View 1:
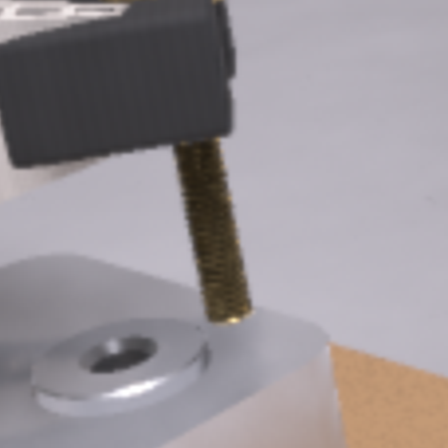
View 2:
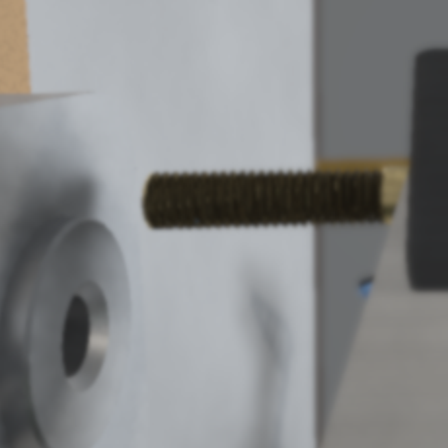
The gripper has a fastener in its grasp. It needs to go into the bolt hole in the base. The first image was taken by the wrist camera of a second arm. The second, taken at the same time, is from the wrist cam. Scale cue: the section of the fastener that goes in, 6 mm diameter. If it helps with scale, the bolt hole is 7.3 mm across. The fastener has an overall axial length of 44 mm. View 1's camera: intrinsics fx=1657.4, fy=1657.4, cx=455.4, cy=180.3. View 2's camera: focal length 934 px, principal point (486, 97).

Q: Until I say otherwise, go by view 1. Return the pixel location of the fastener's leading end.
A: (229, 314)

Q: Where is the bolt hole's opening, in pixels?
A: (118, 354)

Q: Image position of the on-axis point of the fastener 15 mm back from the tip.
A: (207, 201)

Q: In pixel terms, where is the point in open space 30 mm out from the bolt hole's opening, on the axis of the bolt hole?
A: (66, 123)

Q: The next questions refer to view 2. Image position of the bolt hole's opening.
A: (86, 335)

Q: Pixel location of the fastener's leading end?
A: (151, 200)

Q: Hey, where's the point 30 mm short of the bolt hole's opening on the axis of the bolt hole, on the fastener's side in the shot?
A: (417, 329)

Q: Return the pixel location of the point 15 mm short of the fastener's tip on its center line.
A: (301, 197)

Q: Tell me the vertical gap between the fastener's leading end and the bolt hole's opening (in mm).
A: 2.9

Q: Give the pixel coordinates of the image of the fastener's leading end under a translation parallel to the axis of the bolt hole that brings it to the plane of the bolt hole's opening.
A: (122, 201)

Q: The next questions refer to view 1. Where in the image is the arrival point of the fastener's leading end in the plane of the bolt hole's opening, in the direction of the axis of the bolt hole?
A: (234, 336)

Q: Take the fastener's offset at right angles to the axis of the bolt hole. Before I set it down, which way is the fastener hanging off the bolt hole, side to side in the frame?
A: Right
